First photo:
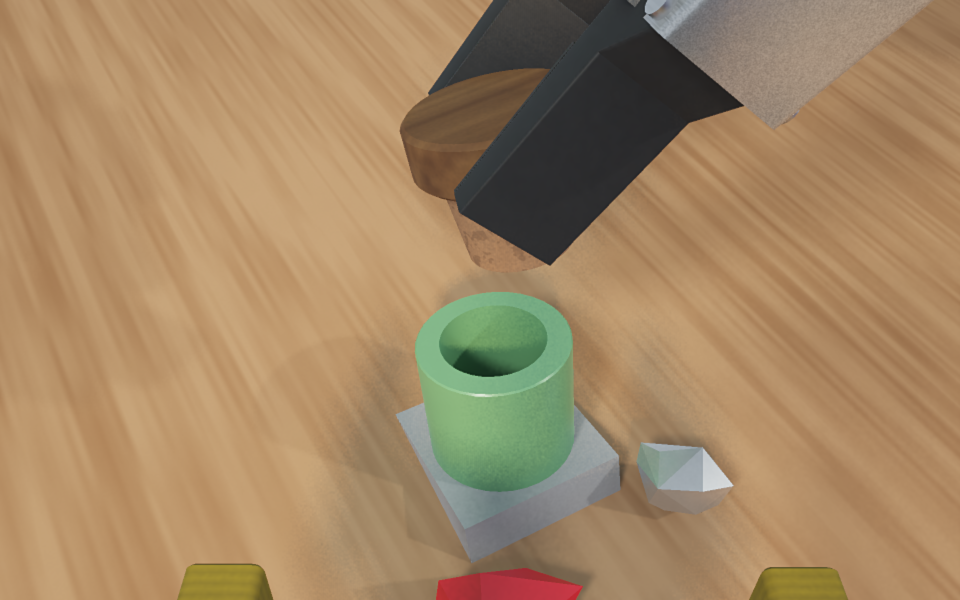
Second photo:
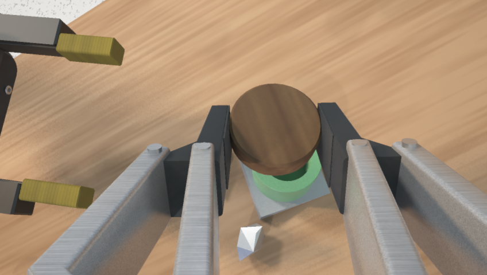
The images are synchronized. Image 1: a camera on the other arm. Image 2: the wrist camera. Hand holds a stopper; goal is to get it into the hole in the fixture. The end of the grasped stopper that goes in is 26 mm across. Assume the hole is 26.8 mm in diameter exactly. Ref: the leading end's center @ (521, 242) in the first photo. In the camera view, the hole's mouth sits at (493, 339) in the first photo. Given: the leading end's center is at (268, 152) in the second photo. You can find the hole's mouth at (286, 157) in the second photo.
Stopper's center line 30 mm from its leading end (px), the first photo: (492, 107)
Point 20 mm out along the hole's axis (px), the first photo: (486, 273)
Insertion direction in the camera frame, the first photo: [0.08, 0.78, 0.61]
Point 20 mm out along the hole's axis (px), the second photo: (289, 146)
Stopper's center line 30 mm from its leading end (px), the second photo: (275, 123)
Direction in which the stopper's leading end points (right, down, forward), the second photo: [-0.04, 0.41, 0.91]
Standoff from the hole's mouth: 35 mm
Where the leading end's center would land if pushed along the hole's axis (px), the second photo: (266, 169)
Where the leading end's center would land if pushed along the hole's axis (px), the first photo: (528, 364)

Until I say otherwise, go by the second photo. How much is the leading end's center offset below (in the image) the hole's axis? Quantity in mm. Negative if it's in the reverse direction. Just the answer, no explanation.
7

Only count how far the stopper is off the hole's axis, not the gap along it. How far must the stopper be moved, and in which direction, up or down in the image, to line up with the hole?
7 mm up

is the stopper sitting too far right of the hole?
no

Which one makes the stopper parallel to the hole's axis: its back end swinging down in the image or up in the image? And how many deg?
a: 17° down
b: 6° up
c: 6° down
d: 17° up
c

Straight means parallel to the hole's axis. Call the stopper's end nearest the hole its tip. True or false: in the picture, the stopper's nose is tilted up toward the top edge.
False

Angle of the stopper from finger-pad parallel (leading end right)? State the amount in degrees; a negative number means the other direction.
-5

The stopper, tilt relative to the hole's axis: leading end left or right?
Left

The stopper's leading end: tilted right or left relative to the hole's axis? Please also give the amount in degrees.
Left, 5°

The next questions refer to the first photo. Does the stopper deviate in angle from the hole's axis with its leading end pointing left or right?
Right

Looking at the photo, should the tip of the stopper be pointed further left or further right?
It should be pointed further left.
